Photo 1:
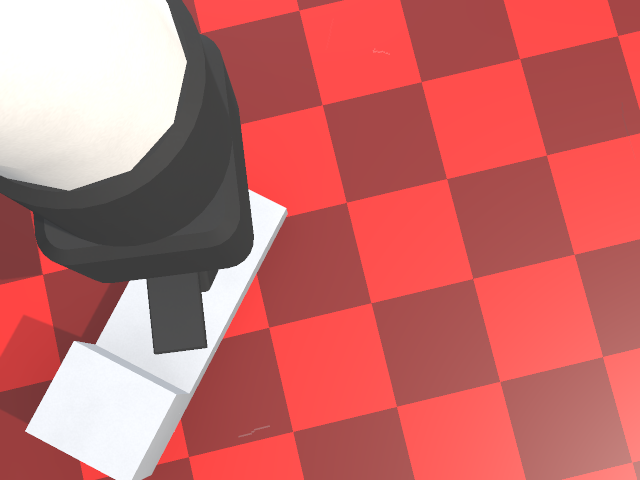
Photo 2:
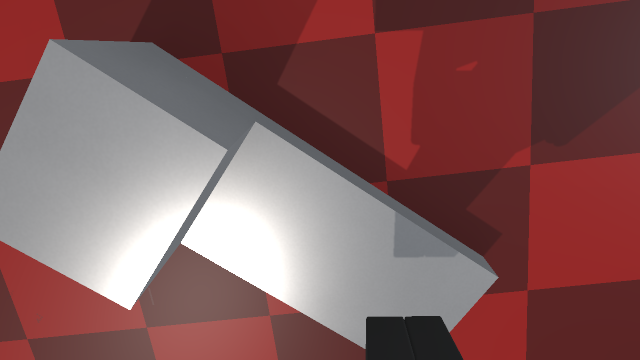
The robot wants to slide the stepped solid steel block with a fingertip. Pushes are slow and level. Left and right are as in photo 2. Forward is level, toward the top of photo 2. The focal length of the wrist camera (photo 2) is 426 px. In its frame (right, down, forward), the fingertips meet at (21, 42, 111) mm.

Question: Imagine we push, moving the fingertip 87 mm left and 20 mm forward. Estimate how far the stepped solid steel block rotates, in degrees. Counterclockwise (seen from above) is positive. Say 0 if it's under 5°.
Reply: -26
